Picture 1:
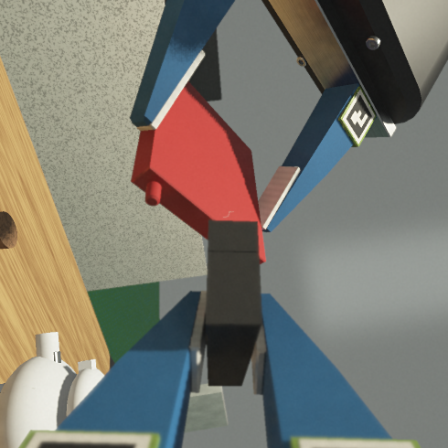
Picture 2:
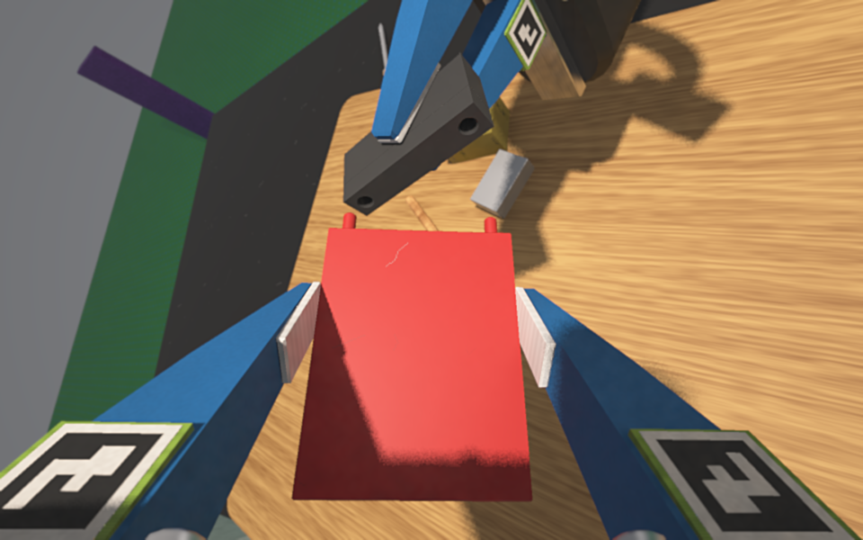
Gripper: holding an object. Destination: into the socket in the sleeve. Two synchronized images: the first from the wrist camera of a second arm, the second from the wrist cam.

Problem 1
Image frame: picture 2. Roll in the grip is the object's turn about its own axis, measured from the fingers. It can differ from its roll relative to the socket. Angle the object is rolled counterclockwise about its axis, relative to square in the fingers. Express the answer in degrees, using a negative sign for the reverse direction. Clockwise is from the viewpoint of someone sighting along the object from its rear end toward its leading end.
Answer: 0

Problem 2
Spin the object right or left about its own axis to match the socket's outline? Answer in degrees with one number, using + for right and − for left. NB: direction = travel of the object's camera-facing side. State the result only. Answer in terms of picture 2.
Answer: -42

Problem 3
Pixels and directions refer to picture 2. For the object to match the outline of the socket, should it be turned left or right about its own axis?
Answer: Left

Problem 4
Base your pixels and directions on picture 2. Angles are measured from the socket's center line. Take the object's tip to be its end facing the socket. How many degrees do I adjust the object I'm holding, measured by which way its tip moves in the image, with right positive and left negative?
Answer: -7°

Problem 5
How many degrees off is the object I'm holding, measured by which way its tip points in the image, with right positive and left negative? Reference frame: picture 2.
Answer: 7°

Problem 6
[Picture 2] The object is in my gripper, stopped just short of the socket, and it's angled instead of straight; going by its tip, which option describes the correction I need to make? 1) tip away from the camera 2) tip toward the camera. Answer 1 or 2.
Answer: 1

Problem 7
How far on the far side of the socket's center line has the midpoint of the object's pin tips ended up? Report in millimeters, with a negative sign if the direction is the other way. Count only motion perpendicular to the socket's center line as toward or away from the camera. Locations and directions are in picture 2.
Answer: +7

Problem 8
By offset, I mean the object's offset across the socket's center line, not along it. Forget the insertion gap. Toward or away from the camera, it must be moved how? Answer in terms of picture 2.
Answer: Toward the camera
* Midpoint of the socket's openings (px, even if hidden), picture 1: [228, 278]
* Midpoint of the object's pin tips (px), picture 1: [206, 243]
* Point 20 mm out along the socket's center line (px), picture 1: [228, 220]
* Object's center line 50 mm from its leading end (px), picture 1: [206, 148]
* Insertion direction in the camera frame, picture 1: [0.01, 0.88, -0.47]
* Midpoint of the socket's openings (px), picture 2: [412, 167]
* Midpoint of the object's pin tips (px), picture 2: [420, 217]
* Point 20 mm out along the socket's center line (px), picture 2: [417, 217]
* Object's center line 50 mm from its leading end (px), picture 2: [416, 384]
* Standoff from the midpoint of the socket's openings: 14 mm
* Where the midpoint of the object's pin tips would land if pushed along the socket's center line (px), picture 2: [416, 184]
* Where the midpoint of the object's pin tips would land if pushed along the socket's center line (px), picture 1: [205, 284]
